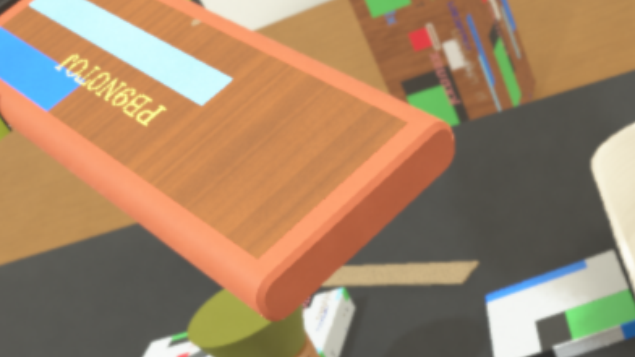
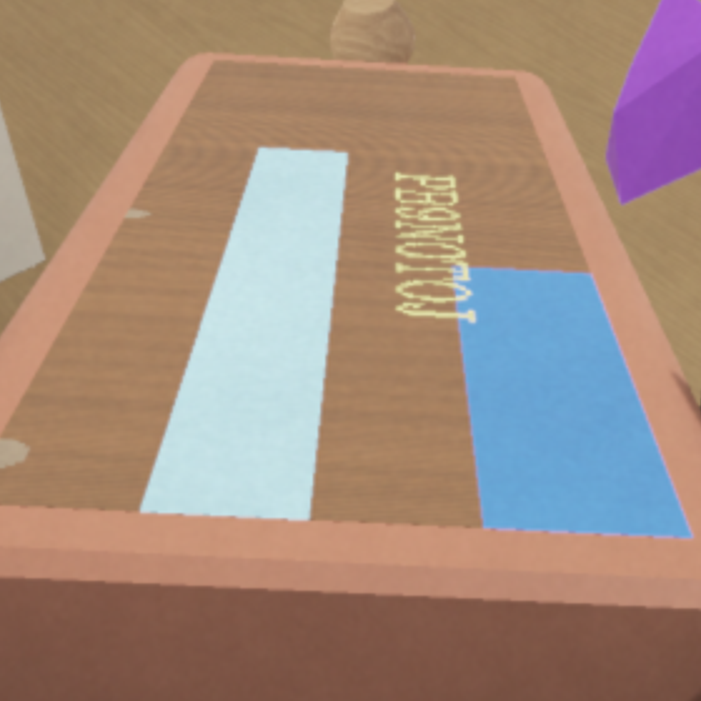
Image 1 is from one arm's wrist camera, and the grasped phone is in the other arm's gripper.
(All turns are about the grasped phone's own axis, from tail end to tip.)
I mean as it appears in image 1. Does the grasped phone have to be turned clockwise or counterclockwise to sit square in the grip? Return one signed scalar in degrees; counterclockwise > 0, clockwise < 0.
-2.4
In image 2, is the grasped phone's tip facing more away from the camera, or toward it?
away
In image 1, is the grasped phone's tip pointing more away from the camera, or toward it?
toward
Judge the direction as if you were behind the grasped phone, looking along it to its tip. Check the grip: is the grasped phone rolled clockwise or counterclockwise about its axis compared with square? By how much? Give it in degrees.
clockwise, 2.4°
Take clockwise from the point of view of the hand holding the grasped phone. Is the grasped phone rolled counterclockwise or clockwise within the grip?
clockwise
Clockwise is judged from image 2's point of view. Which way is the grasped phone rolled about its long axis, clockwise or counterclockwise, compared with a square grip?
clockwise
